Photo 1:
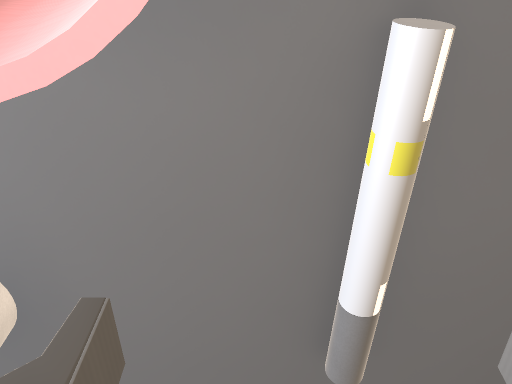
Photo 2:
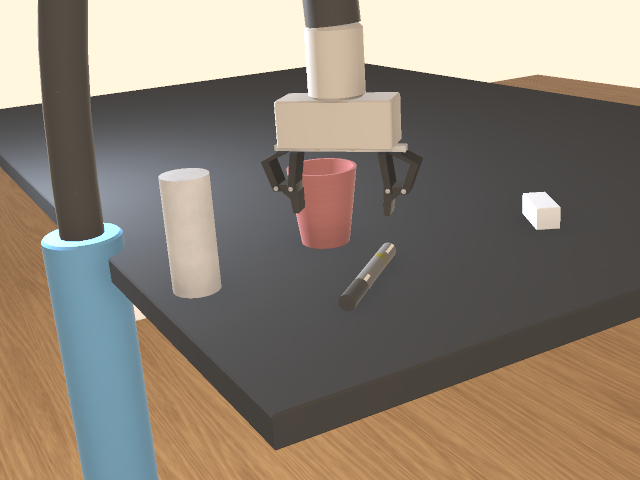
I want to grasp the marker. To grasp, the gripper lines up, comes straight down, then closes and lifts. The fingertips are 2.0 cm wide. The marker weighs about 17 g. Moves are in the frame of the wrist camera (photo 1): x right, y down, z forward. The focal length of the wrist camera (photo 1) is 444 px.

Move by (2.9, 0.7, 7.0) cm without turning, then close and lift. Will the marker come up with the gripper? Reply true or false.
true

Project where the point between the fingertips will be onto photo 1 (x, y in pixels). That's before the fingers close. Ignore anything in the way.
(364, 293)

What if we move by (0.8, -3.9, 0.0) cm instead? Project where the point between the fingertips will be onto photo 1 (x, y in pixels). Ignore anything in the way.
(349, 153)

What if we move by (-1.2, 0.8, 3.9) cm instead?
(257, 317)
